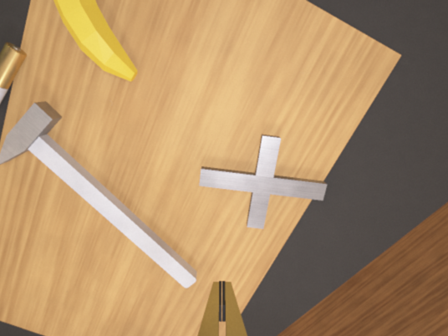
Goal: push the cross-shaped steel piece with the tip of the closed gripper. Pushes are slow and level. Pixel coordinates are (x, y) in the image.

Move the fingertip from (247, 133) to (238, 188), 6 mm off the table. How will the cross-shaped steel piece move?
It slides, and turns counterclockwise by about 20° (seen from above).
